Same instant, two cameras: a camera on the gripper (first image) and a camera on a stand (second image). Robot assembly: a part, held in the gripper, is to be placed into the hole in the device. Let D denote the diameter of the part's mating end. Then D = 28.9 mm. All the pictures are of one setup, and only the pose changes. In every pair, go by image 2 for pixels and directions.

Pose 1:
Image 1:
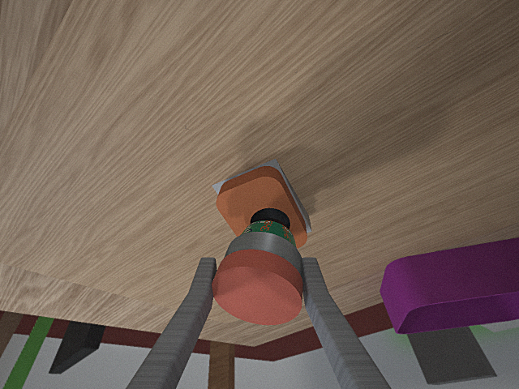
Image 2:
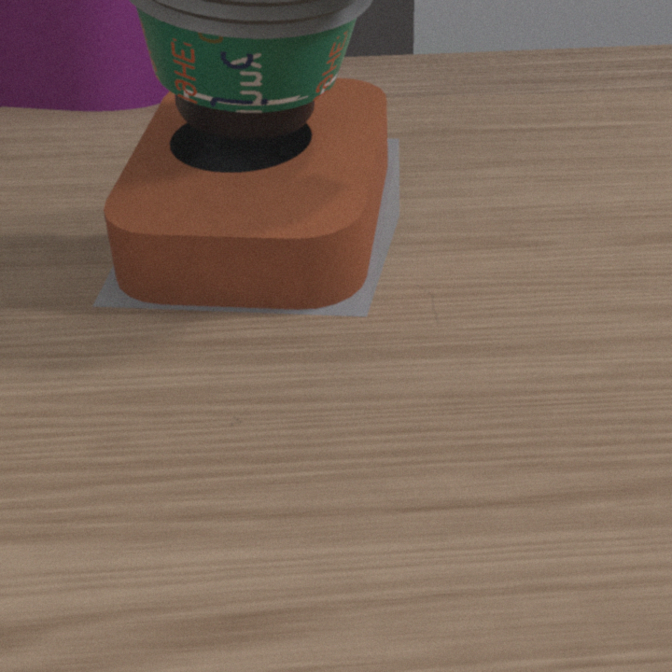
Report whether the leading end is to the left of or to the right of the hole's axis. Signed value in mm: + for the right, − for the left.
1.5

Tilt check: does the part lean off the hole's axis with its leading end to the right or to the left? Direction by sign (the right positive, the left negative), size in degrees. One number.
-6

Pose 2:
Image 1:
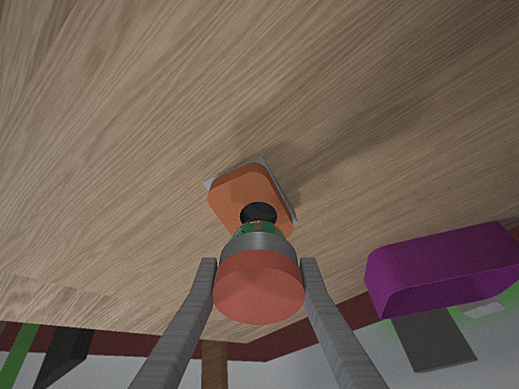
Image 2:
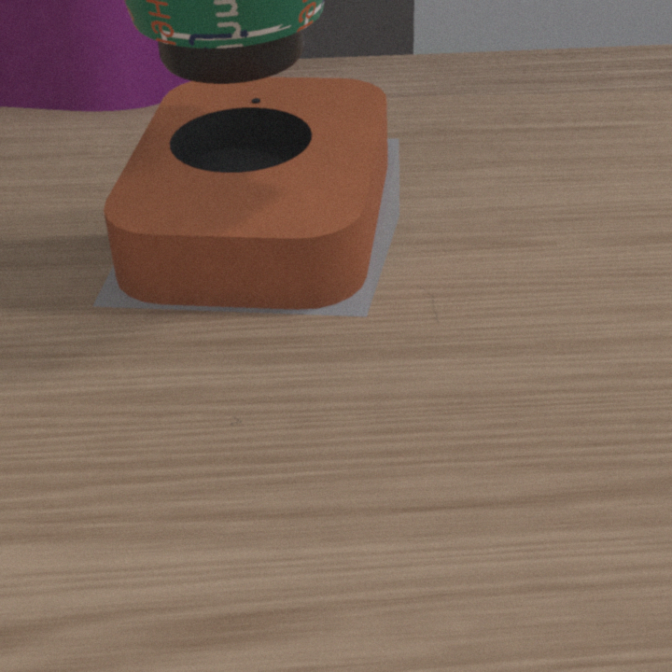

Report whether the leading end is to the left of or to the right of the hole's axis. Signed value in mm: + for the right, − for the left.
0.0

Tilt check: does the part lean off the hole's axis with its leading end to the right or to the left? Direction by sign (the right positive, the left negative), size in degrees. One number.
0

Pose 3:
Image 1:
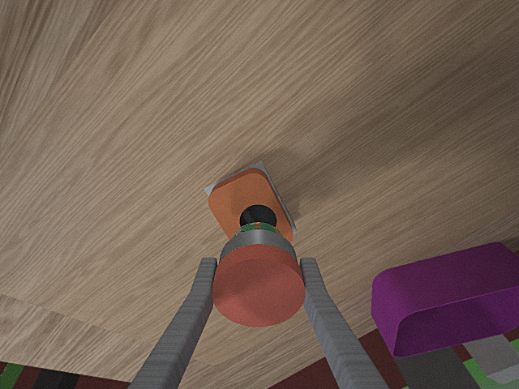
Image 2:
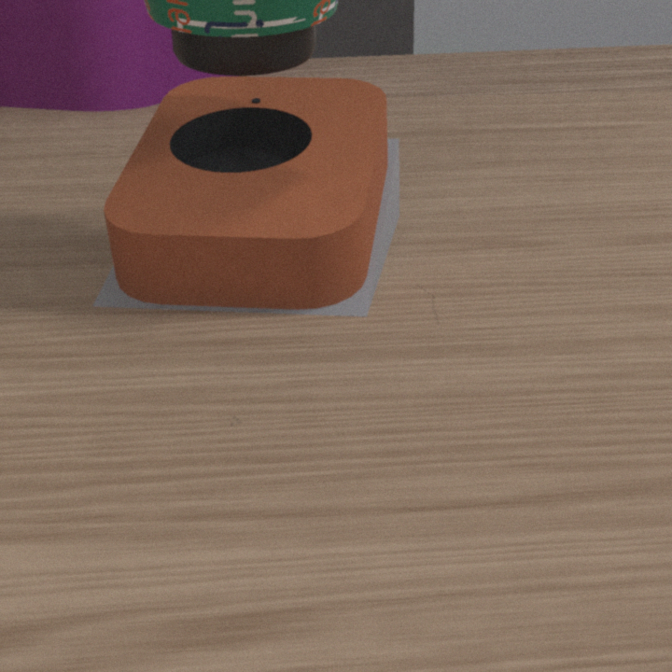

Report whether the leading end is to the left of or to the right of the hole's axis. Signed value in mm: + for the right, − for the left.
2.5

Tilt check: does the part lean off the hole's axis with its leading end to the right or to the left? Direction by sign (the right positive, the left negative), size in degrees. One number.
-3

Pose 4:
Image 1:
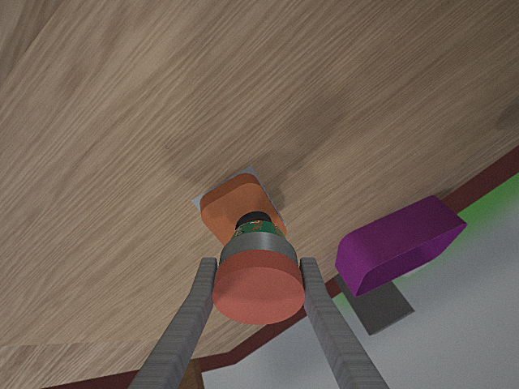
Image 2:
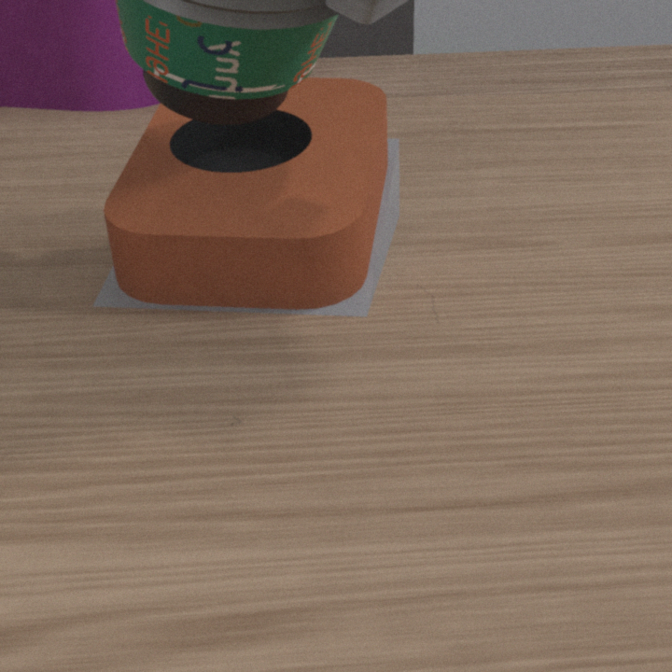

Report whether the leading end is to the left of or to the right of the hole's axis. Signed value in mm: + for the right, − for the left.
-3.9

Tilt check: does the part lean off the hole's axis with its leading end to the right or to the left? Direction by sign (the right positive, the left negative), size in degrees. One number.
-11

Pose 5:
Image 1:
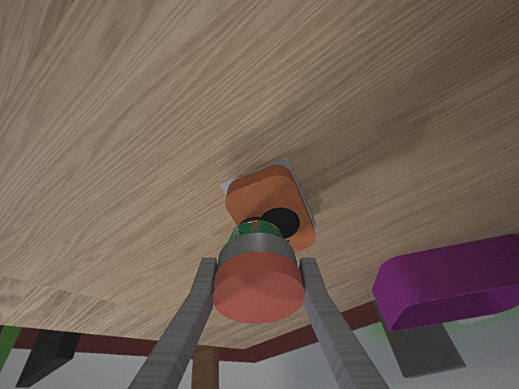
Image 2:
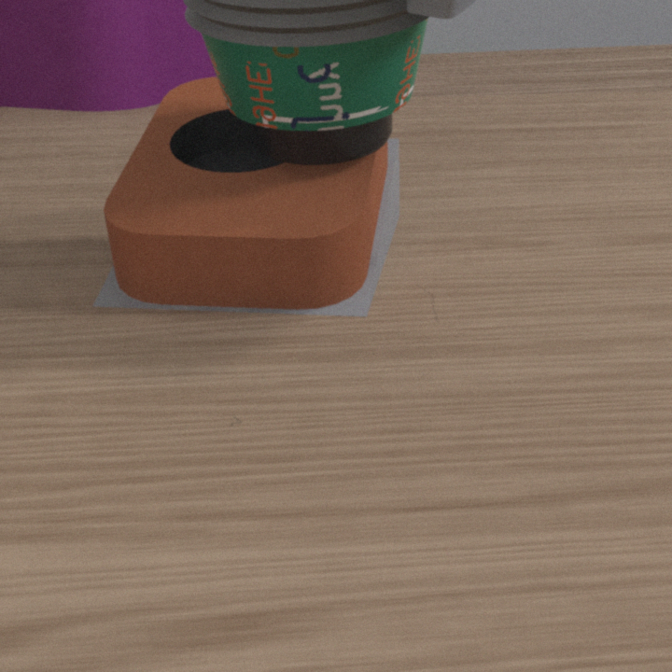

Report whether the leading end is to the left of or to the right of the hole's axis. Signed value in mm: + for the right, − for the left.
16.8

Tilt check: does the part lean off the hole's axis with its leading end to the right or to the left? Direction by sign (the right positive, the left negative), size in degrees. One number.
0

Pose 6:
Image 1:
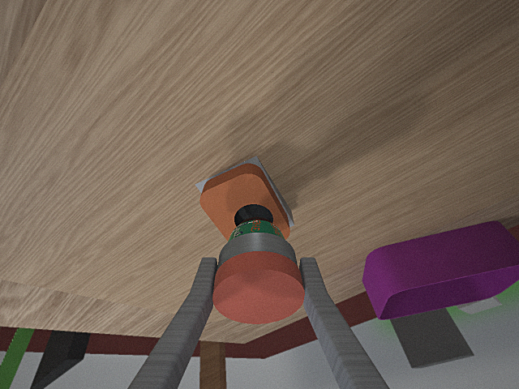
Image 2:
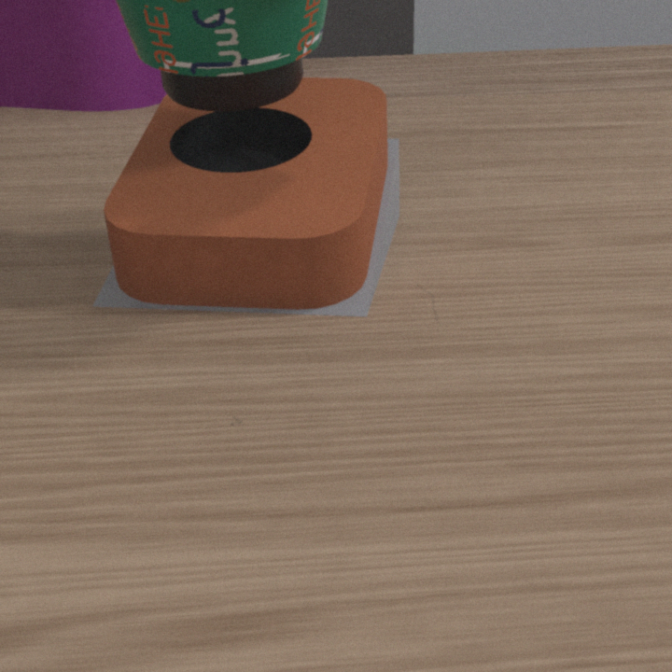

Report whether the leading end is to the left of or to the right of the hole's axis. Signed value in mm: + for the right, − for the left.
-0.4

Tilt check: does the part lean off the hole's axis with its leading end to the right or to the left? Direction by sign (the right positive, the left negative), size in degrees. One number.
0
